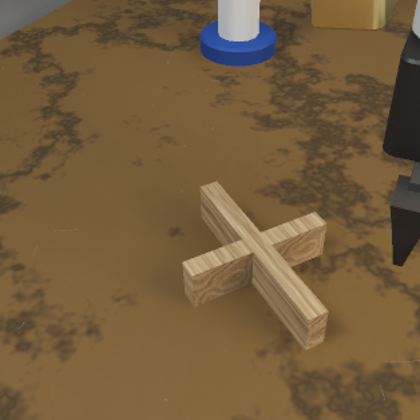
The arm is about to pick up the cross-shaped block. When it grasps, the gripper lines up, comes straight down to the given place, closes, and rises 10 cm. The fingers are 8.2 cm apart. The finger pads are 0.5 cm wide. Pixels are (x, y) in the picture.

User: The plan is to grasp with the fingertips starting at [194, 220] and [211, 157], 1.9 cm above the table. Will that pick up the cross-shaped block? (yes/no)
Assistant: no
